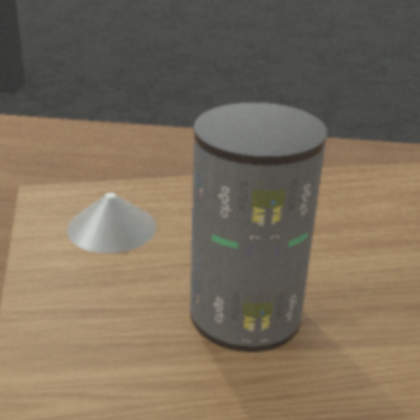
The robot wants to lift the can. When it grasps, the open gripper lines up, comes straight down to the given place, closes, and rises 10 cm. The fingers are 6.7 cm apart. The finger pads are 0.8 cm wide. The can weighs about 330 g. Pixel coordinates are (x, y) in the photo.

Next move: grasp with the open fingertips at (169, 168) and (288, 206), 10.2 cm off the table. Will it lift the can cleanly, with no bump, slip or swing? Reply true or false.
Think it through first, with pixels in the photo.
Way in: clear.
The fingers overlap it by 2.0 cm from their tips.
They meet a corner or a slope.
That's too steep for friction to hold.
Answer: false
